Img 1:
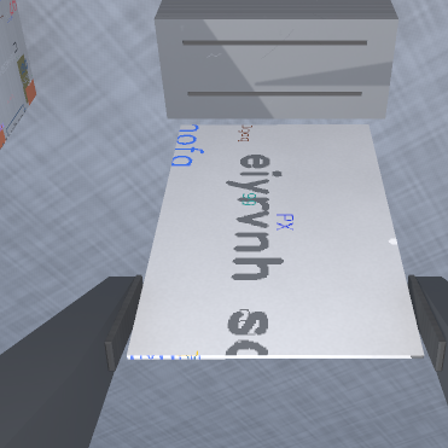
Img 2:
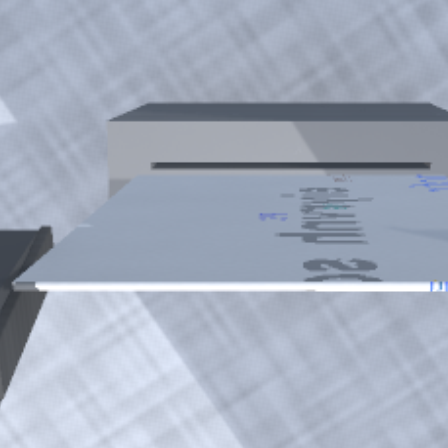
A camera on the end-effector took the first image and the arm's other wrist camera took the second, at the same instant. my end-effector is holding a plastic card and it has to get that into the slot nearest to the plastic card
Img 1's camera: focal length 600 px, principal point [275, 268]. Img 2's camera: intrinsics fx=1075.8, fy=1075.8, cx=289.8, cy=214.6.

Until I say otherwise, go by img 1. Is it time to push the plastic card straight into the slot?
Yes. It's lined up and straight, so push it straight in.
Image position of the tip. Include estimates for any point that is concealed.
[274, 125]
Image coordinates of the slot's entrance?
[274, 93]
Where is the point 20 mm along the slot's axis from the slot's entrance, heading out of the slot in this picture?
[274, 124]
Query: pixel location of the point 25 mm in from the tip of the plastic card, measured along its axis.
[274, 173]
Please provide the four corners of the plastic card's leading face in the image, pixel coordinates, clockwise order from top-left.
[185, 124], [363, 124], [363, 127], [186, 127]
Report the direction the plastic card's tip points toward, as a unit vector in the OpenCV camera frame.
[0.00, -0.67, 0.74]
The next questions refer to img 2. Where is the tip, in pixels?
[291, 177]
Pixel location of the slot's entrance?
[290, 165]
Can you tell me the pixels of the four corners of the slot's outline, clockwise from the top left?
[155, 162], [426, 162], [425, 169], [155, 169]
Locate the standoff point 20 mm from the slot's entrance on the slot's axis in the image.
[290, 178]
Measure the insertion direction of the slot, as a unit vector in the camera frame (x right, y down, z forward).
[0.00, -0.16, 0.99]
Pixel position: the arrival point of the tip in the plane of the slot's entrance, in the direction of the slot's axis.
[290, 164]
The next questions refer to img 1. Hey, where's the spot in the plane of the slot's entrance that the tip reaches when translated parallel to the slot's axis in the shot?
[274, 94]
